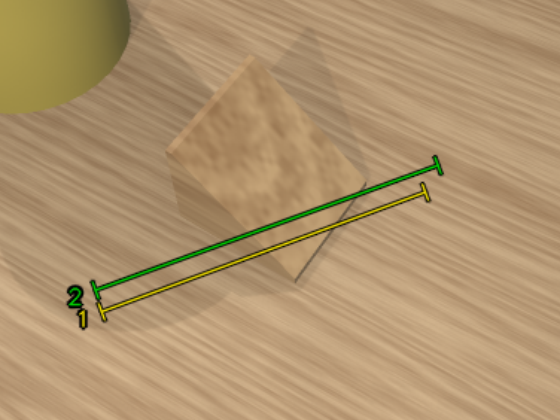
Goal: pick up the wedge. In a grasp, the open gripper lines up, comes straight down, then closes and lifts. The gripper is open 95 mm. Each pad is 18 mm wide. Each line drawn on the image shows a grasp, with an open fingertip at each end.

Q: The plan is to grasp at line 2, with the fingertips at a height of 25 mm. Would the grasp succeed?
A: No
